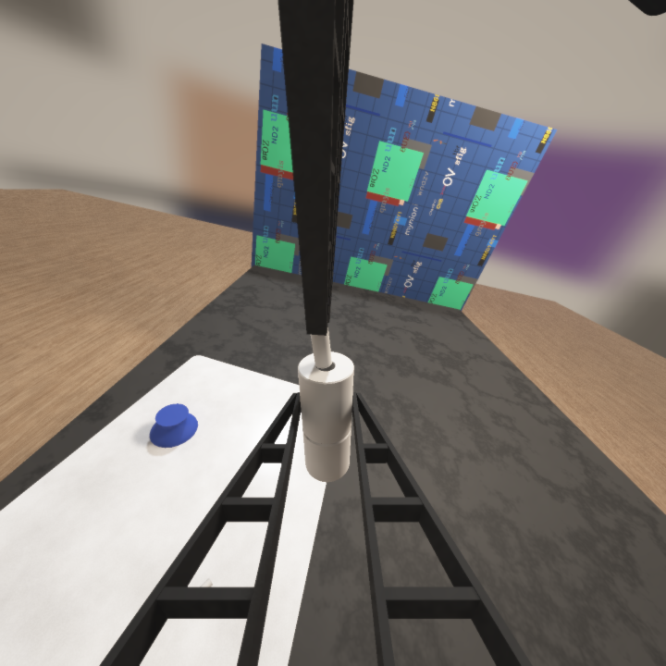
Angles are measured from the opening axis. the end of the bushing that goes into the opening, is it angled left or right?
right
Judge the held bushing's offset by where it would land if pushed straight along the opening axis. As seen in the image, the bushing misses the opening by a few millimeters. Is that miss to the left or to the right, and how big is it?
To the left, 0.8 mm
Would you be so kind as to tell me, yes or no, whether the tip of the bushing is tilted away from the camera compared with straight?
Yes
